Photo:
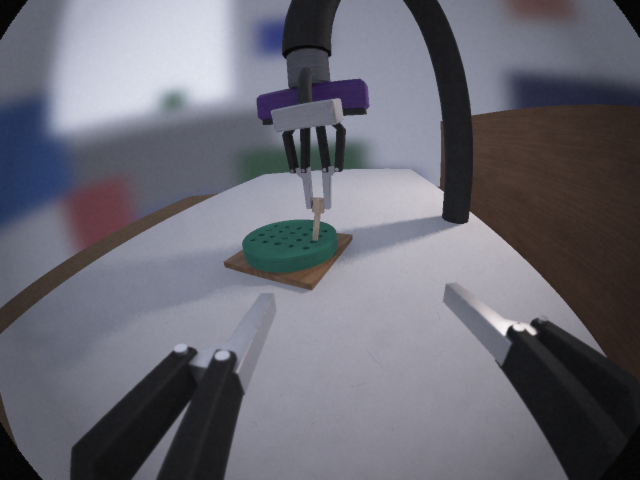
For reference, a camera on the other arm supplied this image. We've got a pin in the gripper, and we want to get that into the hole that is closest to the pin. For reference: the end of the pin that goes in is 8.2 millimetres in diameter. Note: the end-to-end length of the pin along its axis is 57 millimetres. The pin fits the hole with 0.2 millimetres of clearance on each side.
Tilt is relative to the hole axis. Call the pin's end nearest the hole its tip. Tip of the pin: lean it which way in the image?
Right
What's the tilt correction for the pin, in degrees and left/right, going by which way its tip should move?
10° right
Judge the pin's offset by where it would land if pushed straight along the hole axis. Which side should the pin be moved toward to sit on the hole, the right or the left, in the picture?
left
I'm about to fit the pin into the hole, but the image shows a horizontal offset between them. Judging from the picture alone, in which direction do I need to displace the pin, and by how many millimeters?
Left, 3 mm.
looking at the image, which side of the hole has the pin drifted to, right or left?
right
